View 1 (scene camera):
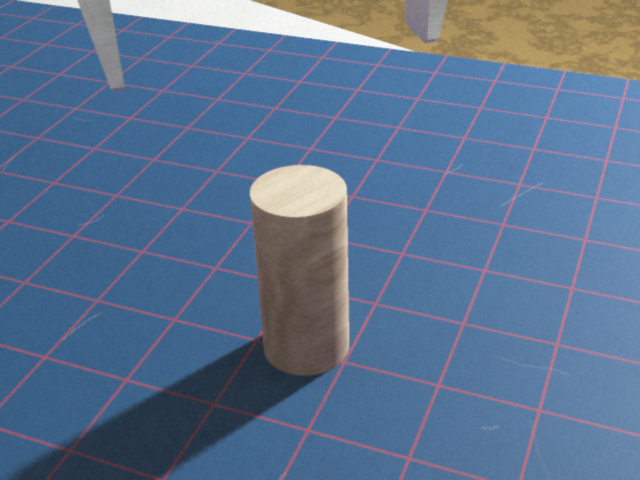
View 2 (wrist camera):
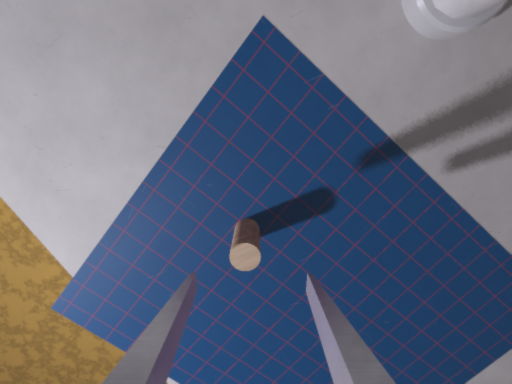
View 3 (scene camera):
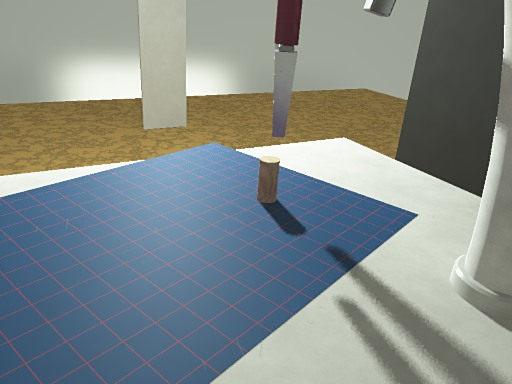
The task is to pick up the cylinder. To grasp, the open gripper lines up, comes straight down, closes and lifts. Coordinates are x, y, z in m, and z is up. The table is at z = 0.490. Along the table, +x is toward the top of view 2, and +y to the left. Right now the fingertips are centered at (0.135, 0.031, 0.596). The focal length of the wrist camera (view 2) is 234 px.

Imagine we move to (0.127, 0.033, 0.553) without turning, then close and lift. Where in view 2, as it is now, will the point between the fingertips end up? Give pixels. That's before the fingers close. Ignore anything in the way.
(249, 259)

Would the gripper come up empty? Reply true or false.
true

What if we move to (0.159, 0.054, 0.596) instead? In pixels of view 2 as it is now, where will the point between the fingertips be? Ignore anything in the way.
(216, 249)

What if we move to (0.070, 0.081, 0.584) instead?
(190, 341)

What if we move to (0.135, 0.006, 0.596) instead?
(287, 281)
